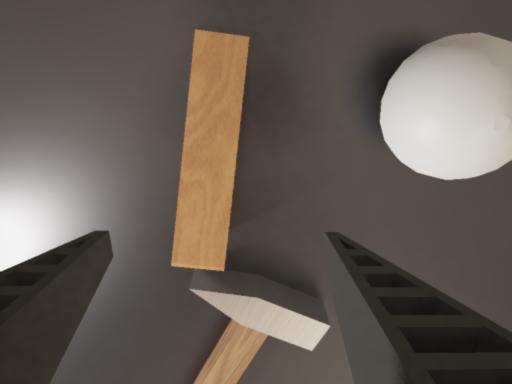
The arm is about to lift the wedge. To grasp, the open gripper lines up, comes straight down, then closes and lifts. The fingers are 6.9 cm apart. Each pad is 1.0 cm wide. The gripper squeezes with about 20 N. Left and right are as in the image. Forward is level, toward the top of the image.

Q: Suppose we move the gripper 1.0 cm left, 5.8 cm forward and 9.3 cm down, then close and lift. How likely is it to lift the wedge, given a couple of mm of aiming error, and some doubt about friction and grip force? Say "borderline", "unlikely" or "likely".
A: unlikely

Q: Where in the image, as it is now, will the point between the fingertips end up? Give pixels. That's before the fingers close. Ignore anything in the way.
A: (208, 51)

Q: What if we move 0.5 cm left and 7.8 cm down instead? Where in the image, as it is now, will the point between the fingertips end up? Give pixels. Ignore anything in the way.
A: (220, 167)

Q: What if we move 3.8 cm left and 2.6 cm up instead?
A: (58, 300)
